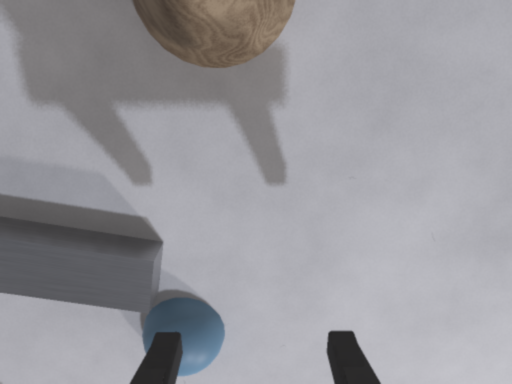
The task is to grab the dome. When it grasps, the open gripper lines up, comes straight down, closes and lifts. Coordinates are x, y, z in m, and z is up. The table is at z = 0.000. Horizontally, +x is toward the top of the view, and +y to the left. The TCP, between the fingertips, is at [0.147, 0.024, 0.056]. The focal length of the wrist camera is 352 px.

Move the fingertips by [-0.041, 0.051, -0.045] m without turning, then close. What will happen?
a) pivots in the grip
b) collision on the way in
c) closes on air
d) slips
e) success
b

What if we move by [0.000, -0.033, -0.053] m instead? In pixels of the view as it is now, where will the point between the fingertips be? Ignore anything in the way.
[322, 259]
